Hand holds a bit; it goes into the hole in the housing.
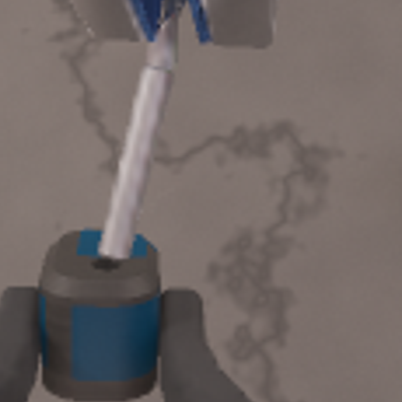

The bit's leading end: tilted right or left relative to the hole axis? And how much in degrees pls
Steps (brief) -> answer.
Leading end at (113, 257)
30 mm back along its center line: (161, 59)
If it were straight, that would be at (114, 54)
The difference has a component of 48.4 px right
At about 7.05 px/mm, that's 48.4 / 7.05 = 6.9 mm
Its back end leans asin(6.9 / 30) = 13° that way, so its leading end points left
So: left, 13°

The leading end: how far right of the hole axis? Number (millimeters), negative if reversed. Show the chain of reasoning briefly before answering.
Leading end at (113, 257), hole at (106, 264)
Gap along the axis ≈ 3.6 mm
Pushed straight in, it lands at (112, 279)
Its miss has a component of 6.4 px right
Scale that way ≈ 6.38 px/mm
Offset = 6.4 / 6.38 = 1.0 mm
So: 1.0

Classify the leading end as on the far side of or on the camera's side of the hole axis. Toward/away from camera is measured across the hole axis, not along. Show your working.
Leading end at (113, 257), hole at (106, 264)
Gap along the axis ≈ 3.6 mm
Pushed straight in, it lands at (112, 279)
Its miss has a component of 15.1 px towards the camera
Scale that way ≈ 2.4 px/mm
Offset = 15.1 / 2.4 = 6.3 mm
So: camera's side

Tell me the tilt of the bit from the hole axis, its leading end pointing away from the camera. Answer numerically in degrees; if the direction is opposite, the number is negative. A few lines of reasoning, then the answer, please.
If it were straight, the bit would be seen about 69° from end-on
It's seen about 82° from end-on
Its back end leans 82 - 69 = 13° away from the camera, so its leading end points towards the camera
So: -13
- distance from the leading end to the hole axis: 6.4 mm
